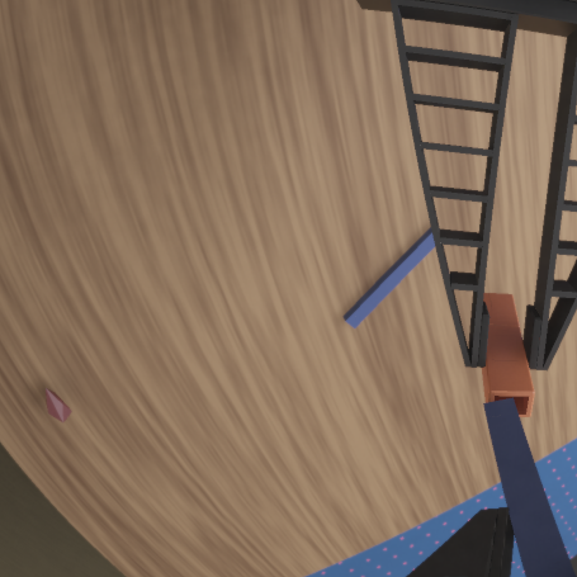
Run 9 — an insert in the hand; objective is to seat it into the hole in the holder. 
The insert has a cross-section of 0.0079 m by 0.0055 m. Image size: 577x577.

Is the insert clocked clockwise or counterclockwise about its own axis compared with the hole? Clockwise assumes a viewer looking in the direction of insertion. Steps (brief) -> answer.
Across its tip, its midline runs from x=485, y=412 to x=514, y=406
Matched to the hole, that would run from x=484, y=409 to x=514, y=409
So it's rolled about 13° counterclockwise
So: counterclockwise

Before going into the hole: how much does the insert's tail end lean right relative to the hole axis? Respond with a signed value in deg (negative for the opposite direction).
4

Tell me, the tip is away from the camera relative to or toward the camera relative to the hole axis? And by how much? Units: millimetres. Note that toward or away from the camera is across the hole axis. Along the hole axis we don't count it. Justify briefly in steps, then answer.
Tip at x=499, y=409, hole at x=510, y=405
Gap along the axis ≈ 1.5 mm
Pushed straight in, it lands at x=499, y=405
Its miss has a component of 1.4 px toward the camera
Scale that way ≈ 2.72 px/mm
Offset = 1.4 / 2.72 = 0.5 mm
So: toward, 0.5 mm

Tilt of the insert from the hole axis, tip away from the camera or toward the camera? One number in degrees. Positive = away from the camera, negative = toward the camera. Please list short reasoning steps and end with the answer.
Tip at x=499, y=409
50 mm back along its center line: x=539, y=544
If it were straight, that would be at x=528, y=574
The difference has a component of 24.1 px toward the camera
At about 2.49 px/mm, that's 24.1 / 2.49 = 9.7 mm
Its tail end leans asin(9.7 / 50) = 11° that way, so its tip points away from the camera
So: 11
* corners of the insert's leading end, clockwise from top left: x=483, y=403, x=513, y=397, x=516, y=415, x=486, y=420
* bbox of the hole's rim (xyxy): [492, 395, 529, 414]
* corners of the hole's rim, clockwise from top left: x=494, y=395, x=529, y=396, x=526, y=414, x=492, y=414
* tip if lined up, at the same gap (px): x=511, y=409
